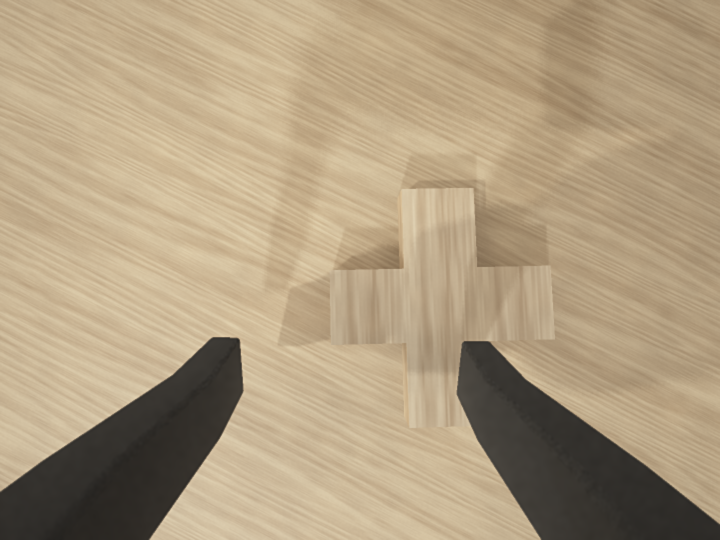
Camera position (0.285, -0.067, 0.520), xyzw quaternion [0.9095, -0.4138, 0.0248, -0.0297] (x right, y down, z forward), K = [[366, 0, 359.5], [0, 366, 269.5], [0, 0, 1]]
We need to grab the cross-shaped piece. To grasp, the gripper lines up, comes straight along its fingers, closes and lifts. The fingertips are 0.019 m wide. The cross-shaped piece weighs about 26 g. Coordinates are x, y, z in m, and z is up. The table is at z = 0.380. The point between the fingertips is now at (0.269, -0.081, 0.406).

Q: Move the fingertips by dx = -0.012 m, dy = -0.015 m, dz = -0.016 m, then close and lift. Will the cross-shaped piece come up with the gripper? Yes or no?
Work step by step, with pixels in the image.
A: Open fingertips: (266, 413) and (457, 416)
Their height above the table: 0.010 m
Way in: a finger hits the cross-shaped piece at (459, 426).
Answer: No
